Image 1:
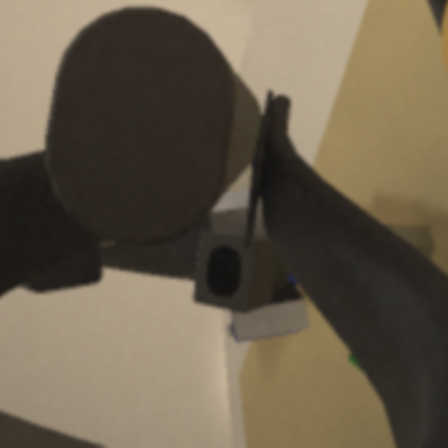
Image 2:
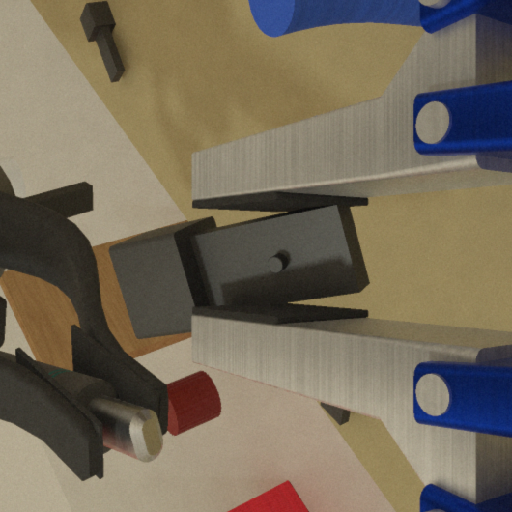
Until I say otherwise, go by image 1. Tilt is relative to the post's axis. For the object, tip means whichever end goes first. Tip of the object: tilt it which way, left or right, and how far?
18° to the right
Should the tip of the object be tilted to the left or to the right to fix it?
The tip should be tilted to the right.
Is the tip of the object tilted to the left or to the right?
The tip is tilted to the left.
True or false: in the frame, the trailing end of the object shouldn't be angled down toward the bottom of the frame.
True
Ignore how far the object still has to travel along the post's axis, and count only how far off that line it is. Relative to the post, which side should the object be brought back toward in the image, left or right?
Right
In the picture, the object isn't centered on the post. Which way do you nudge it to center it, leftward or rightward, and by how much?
Rightward, 2.1 mm
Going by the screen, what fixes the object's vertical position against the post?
Bring it higher
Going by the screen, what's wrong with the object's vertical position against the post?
It's low
